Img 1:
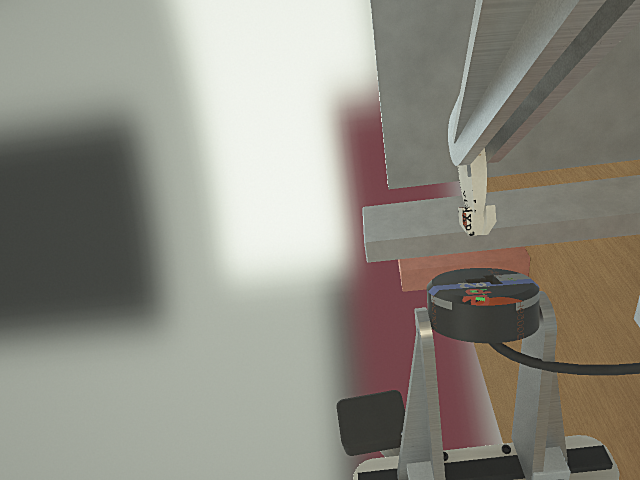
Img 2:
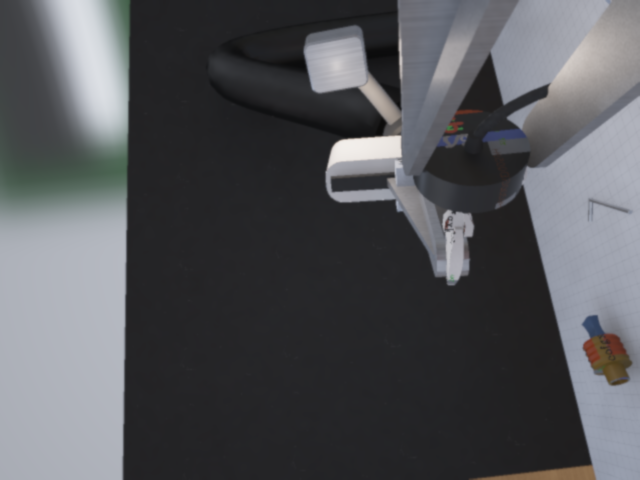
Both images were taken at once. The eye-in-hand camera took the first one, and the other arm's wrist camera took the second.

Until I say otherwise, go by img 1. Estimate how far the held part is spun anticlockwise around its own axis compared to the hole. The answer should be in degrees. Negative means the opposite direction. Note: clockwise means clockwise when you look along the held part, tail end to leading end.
+3
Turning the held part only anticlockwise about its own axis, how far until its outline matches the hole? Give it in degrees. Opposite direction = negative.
-3
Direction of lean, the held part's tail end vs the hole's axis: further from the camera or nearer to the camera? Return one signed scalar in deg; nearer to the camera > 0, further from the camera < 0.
-6
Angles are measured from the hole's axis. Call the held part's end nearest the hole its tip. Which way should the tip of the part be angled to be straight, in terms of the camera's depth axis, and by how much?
Away from the camera, 6°
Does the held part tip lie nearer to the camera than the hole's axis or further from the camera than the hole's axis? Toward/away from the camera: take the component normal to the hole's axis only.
nearer
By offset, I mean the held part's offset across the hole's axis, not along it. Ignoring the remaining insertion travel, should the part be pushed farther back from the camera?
Yes.
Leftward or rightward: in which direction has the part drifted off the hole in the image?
Leftward
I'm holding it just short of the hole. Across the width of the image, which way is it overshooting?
To the left.
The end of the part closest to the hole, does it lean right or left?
It leans right.
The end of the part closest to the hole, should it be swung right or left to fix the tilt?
It should be swung left.
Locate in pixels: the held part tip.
[477, 234]
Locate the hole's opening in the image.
[482, 280]
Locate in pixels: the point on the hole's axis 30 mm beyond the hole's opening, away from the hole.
[480, 202]
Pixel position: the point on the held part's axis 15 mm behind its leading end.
[473, 194]
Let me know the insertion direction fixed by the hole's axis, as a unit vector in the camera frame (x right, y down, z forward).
[0.08, 0.98, 0.20]
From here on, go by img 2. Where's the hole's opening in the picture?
[468, 178]
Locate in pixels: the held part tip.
[459, 209]
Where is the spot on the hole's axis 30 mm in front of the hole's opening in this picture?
[460, 227]
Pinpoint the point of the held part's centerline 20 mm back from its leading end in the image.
[454, 242]
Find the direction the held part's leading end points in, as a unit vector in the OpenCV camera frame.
[-0.09, -0.71, -0.70]
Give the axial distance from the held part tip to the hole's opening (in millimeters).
18.1
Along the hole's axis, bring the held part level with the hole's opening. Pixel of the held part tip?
[463, 178]
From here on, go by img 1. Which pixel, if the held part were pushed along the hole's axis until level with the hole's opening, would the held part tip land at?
[478, 281]
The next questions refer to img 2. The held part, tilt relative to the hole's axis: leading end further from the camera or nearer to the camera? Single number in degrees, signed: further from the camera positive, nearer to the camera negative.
+7
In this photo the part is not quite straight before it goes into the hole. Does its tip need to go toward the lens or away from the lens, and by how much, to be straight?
Toward the lens, 7°
